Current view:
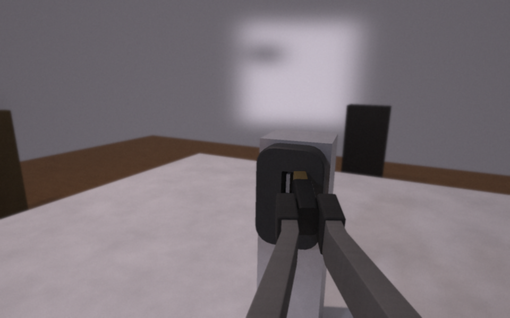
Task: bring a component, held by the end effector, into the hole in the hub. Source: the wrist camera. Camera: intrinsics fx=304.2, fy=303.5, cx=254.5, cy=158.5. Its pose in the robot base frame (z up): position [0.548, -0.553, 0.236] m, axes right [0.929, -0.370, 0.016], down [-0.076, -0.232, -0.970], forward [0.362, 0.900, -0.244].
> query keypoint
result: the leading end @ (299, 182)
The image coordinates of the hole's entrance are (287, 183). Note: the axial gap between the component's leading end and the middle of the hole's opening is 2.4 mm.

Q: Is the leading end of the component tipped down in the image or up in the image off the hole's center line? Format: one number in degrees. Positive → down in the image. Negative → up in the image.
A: -11
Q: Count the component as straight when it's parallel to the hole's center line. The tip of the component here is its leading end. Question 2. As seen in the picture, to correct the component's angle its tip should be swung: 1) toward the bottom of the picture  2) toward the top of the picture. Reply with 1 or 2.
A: 1
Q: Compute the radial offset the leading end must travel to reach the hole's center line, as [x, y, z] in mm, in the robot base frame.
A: [-5.7, 5.0, -2.8]
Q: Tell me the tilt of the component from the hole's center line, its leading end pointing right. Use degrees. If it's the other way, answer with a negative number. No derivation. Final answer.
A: -17
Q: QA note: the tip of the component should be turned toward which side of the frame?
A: Right
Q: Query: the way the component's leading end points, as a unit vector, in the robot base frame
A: [0.39, 0.90, 0.18]
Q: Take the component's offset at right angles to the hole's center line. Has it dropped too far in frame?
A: No
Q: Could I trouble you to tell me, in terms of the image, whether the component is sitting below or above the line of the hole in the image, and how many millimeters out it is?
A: Above, 3 mm
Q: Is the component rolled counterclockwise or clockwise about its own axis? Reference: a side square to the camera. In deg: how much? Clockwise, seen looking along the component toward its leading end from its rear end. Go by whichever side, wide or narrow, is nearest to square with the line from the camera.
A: Clockwise, 13°
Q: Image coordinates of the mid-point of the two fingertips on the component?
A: (304, 210)
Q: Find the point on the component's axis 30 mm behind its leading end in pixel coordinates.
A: (305, 211)
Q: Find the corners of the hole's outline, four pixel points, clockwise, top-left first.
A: (281, 171), (294, 172), (293, 196), (280, 195)
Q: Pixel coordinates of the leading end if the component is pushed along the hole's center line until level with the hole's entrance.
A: (299, 181)
